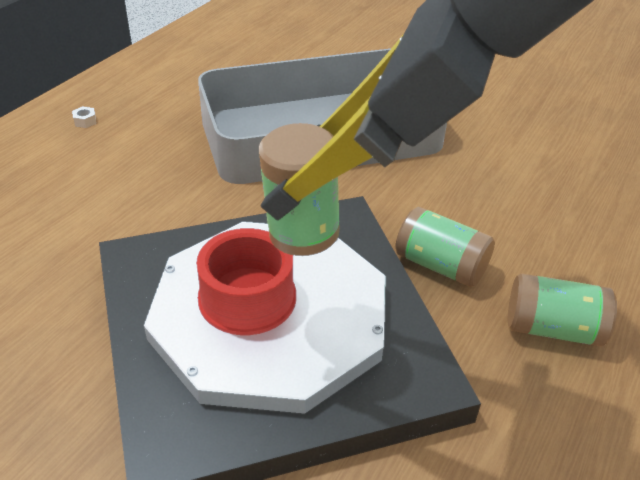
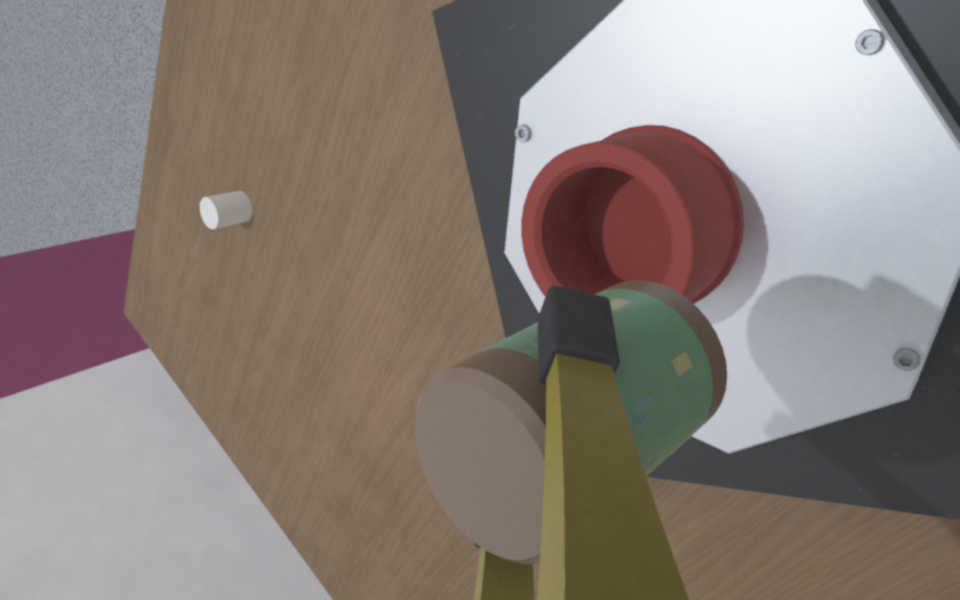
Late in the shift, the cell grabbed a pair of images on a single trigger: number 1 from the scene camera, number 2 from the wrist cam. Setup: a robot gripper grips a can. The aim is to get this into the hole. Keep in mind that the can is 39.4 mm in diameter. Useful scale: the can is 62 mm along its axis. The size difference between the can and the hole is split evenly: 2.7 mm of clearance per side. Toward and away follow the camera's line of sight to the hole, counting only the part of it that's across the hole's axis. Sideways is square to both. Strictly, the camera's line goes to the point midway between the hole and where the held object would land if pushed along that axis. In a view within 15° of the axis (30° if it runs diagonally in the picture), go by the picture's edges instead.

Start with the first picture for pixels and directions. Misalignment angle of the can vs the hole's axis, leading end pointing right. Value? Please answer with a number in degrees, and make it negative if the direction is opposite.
4
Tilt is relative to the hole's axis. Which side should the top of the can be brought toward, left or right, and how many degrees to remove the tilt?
Right, 4°
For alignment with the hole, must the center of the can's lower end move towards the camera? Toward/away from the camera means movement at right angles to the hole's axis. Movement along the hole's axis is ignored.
No
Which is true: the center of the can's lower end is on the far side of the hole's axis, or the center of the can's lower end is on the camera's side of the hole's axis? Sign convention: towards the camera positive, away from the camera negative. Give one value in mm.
16.2
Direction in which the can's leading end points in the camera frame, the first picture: [0.04, 0.73, 0.69]
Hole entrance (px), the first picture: (245, 259)
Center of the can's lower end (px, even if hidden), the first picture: (304, 234)
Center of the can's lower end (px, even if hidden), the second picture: (653, 355)
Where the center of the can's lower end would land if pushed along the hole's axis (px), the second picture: (707, 314)
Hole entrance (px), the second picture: (599, 242)
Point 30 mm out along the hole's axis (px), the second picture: (543, 266)
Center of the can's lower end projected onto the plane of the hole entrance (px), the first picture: (303, 276)
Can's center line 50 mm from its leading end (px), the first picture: (299, 162)
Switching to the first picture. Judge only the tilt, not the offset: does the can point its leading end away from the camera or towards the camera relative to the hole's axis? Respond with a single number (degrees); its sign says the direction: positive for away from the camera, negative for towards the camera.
1
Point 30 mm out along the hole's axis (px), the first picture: (242, 221)
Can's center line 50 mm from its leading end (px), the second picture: (522, 443)
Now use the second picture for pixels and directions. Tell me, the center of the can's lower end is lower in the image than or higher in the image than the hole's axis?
Lower
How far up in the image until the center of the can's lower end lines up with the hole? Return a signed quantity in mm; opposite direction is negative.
33.8
